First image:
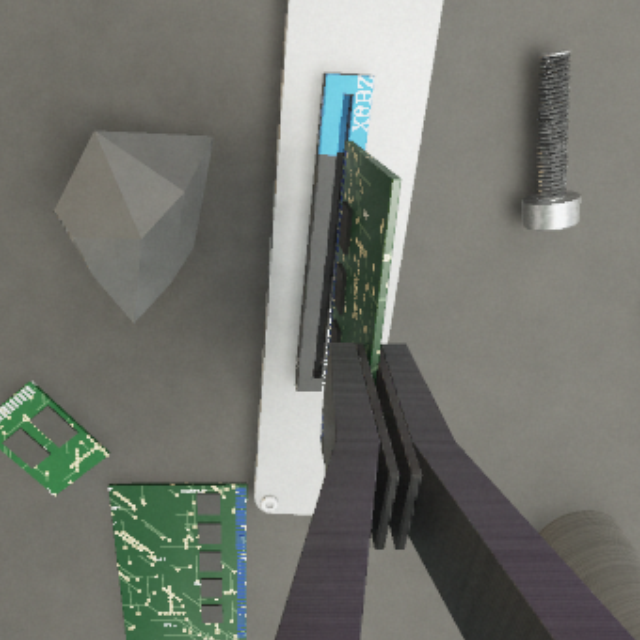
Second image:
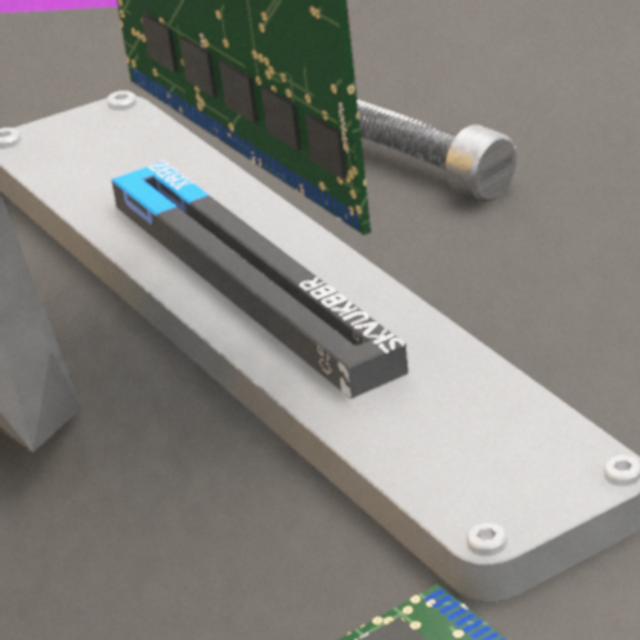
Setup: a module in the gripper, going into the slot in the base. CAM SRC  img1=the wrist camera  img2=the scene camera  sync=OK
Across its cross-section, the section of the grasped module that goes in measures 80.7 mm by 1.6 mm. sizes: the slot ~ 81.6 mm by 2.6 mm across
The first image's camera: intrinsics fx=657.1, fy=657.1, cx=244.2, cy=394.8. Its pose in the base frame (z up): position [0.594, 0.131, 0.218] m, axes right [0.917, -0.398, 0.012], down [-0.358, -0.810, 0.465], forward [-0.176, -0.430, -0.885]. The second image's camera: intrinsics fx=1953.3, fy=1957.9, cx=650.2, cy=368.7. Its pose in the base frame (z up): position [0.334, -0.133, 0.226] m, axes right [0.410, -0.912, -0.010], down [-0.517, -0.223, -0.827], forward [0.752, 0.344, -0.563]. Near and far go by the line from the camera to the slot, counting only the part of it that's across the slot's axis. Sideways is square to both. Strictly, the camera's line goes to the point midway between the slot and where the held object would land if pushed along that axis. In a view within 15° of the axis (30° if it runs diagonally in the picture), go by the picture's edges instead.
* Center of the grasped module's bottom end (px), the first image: [334, 306]
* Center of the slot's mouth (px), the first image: [331, 251]
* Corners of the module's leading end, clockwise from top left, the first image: [344, 148], [351, 148], [325, 434], [320, 434]
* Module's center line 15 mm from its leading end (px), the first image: [342, 328]
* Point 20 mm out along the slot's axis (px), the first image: [341, 271]
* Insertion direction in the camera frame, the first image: [-0.01, -0.46, 0.89]
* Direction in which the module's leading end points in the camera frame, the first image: [-0.01, -0.46, 0.89]
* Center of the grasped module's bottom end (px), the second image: [242, 152]
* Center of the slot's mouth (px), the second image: [248, 254]
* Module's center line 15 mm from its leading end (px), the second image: [232, 78]
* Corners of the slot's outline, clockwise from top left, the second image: [145, 180], [156, 176], [365, 338], [353, 343]
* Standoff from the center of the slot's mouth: 25.8 mm
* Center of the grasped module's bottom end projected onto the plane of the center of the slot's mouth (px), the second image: [260, 272]
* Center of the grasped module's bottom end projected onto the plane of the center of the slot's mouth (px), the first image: [322, 276]
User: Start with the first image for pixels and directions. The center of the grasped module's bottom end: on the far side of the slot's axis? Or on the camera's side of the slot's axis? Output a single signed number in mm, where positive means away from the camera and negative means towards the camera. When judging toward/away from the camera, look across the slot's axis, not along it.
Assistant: 5.9
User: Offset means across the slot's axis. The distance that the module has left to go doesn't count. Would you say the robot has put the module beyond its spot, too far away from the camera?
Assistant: Yes
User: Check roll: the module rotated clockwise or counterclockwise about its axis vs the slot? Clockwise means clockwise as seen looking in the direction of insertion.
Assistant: Counterclockwise
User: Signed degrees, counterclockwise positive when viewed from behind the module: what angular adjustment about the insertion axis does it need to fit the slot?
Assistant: -2
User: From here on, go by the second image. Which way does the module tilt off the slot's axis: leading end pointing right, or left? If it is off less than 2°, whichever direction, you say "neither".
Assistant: neither
